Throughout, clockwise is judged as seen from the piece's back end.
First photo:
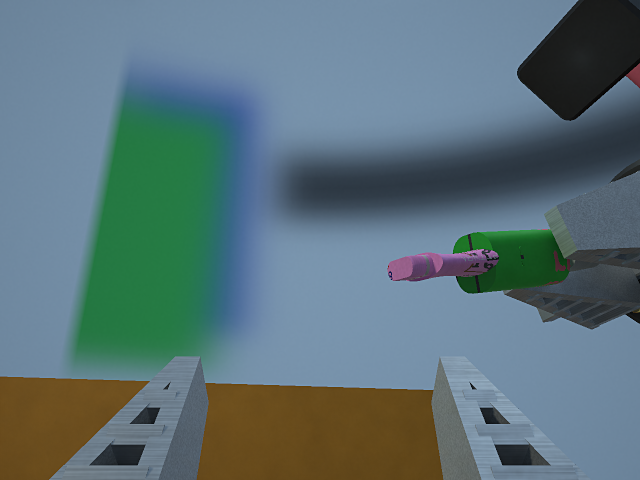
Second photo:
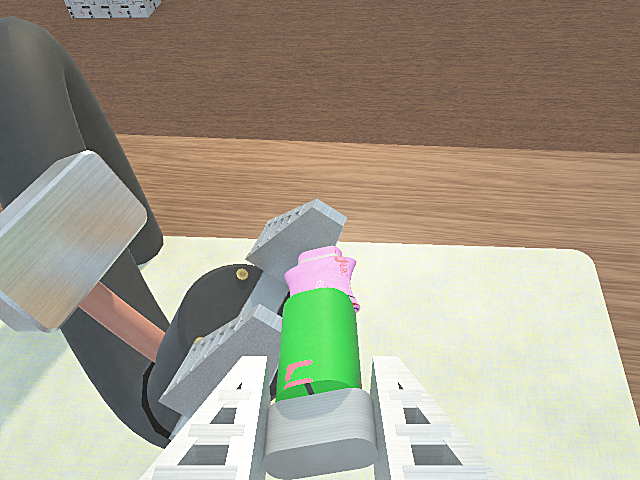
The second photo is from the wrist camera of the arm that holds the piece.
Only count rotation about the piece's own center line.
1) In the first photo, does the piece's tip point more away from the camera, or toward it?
Toward
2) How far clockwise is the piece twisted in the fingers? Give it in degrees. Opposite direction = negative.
-16
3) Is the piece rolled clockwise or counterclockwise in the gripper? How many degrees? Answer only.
Counterclockwise, 16 degrees
